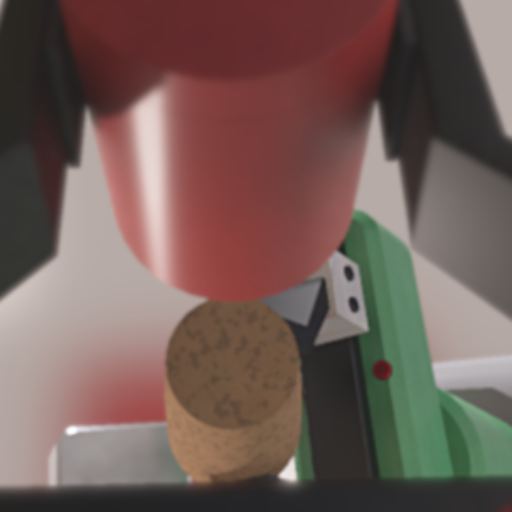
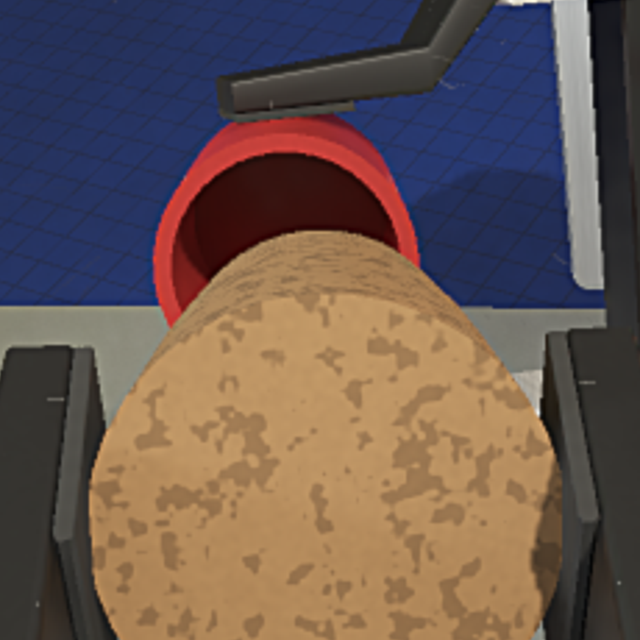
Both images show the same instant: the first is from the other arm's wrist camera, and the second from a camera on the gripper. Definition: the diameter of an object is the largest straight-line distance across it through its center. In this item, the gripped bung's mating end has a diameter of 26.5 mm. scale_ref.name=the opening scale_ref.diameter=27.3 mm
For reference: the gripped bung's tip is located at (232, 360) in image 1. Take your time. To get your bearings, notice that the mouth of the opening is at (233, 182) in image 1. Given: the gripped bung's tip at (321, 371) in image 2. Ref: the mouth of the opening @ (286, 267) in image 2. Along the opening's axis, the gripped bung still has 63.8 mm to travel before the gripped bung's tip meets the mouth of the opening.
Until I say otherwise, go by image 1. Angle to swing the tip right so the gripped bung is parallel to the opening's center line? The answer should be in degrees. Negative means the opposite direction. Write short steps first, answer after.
Tip at (232, 360)
30 mm back along its center line: (233, 404)
If it were straight, that would be at (233, 404)
The difference has a component of 0.0 px right
At about 5.01 px/mm, that's 0.0 / 5.01 = 0.0 mm
Its rear end leans asin(0.0 / 30) = 0° that way
Answer: 0

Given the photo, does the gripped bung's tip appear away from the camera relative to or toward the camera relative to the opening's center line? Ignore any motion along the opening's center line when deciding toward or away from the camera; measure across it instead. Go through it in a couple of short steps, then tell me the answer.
Tip at (232, 360), opening at (233, 182)
Gap along the axis ≈ 63.8 mm
Pushed straight in, it lands at (226, 210)
Its miss has a component of 27.5 px toward the camera
Scale that way ≈ 7.23 px/mm
Offset = 27.5 / 7.23 = 3.8 mm
Answer: Toward

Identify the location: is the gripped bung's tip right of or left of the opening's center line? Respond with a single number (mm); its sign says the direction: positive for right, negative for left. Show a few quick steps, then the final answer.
Tip at (232, 360), opening at (233, 182)
Gap along the axis ≈ 63.8 mm
Pushed straight in, it lands at (226, 210)
Its miss has a component of 7.2 px left
Scale that way ≈ 7.86 px/mm
Offset = 7.2 / 7.86 = 0.9 mm
Answer: -0.9
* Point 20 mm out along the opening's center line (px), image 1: (234, 242)
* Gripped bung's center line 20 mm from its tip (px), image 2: (323, 430)
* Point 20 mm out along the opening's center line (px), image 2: (284, 296)
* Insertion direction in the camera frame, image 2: [-0.03, -0.26, 0.97]
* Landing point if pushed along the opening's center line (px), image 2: (317, 257)
